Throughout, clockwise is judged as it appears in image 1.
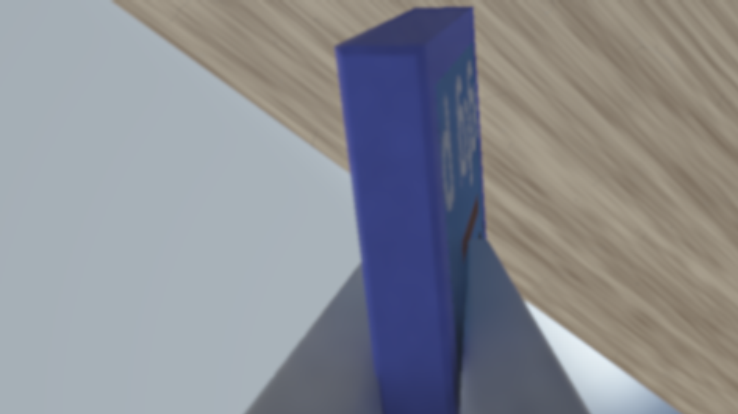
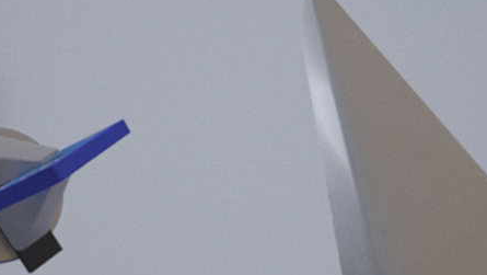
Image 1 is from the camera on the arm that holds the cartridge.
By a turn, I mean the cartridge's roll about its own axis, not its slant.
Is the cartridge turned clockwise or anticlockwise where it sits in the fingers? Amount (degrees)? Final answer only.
Anticlockwise, 1 deg
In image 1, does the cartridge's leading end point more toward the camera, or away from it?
Away
